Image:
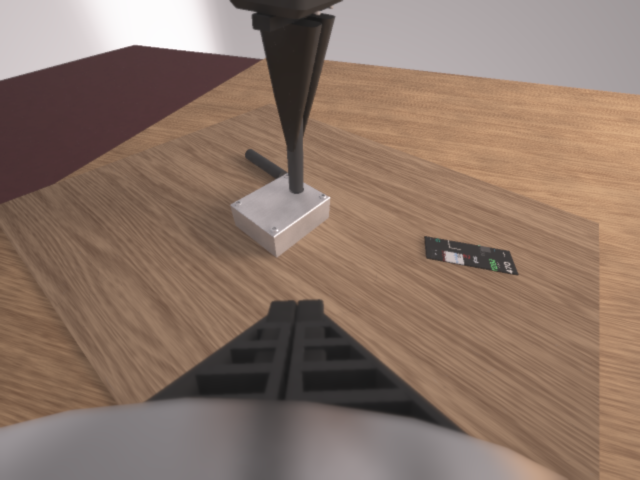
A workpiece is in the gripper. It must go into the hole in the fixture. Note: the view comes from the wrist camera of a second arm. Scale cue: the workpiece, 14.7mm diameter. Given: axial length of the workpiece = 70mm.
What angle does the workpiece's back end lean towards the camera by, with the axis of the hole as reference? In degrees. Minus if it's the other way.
0
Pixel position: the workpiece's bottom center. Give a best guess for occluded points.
[296, 187]
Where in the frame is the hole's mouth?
[296, 189]
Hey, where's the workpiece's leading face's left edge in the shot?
[289, 187]
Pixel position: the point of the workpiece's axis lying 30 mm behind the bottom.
[295, 161]
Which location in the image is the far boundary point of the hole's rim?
[296, 185]
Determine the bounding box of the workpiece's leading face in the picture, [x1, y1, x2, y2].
[289, 183, 303, 192]
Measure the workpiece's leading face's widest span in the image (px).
15 px
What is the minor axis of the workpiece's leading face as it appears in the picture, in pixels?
9 px
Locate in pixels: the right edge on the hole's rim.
[304, 189]
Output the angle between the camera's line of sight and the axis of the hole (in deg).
54°
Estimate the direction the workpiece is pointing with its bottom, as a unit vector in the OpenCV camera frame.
[-0.04, 0.69, 0.72]
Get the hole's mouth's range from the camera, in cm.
26.8 cm
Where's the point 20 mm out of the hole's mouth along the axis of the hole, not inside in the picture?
[295, 172]
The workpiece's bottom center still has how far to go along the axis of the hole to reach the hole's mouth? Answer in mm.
2.1 mm
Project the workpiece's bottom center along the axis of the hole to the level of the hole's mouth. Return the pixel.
[296, 189]
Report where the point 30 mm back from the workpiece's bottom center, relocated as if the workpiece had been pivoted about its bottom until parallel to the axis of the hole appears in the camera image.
[295, 161]
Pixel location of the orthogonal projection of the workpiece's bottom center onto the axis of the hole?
[296, 187]
